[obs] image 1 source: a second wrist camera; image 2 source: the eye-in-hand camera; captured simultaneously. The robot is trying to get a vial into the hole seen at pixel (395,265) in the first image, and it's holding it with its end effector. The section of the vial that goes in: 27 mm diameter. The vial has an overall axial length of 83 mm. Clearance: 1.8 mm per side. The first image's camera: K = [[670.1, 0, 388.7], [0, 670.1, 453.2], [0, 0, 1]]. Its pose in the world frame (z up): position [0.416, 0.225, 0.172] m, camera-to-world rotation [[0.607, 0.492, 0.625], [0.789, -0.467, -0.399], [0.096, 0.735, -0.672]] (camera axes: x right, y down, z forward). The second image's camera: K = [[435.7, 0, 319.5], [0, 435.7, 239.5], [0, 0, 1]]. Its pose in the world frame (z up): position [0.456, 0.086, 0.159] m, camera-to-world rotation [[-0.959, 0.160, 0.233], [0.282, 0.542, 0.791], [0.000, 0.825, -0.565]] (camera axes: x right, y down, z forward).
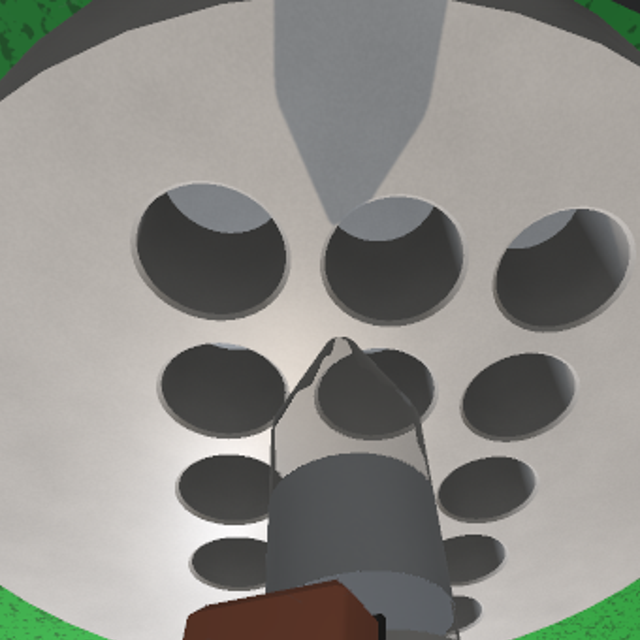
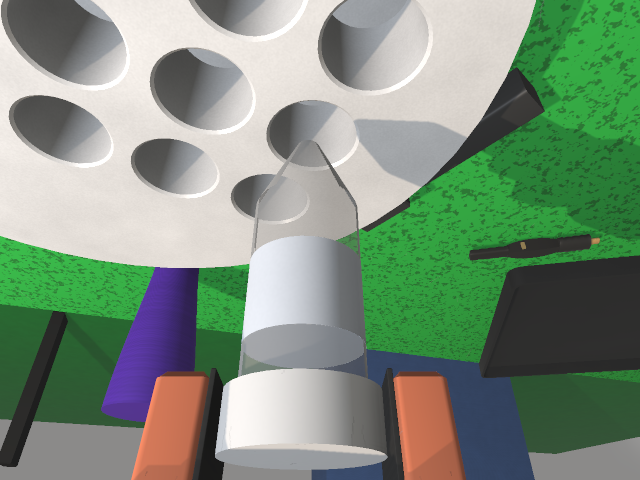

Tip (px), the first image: (340, 349)
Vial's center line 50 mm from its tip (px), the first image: (356, 554)
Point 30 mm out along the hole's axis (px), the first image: (411, 352)
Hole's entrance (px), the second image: (313, 138)
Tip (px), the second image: (308, 148)
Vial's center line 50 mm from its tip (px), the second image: (305, 299)
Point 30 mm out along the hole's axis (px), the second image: (312, 205)
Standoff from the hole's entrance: 20 mm
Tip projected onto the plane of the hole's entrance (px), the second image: (309, 104)
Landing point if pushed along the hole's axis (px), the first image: (336, 293)
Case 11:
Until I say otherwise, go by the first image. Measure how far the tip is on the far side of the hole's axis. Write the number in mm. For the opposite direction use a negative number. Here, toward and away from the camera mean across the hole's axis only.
+5
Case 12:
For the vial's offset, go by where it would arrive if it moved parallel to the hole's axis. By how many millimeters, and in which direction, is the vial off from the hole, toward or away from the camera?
5 mm away from the camera
